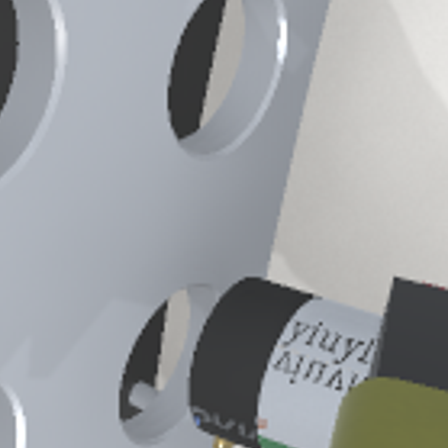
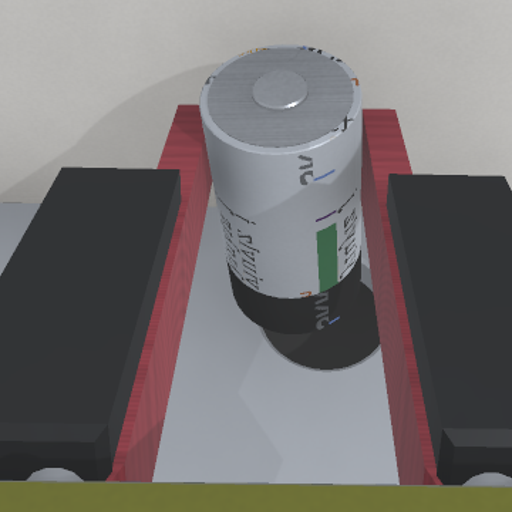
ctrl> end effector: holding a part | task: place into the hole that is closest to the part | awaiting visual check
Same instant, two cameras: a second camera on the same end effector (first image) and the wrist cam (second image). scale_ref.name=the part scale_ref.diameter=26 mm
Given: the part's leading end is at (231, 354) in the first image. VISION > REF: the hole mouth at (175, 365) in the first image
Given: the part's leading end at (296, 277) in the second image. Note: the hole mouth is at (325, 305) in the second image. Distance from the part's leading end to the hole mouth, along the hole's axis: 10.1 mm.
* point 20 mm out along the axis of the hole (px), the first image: (274, 413)
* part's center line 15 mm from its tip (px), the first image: (314, 383)
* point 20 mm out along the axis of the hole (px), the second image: (329, 251)
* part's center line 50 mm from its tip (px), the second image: (280, 93)
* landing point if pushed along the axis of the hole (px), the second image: (295, 303)
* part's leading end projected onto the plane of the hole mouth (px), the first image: (182, 331)
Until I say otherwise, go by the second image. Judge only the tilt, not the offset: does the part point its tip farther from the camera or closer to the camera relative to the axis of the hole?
closer
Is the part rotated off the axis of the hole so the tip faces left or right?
right
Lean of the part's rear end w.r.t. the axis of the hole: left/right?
left
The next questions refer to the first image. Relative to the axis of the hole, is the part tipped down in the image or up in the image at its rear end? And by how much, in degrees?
up, 5 degrees
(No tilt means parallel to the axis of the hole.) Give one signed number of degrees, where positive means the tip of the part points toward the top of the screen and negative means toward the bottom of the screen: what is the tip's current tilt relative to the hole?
-5
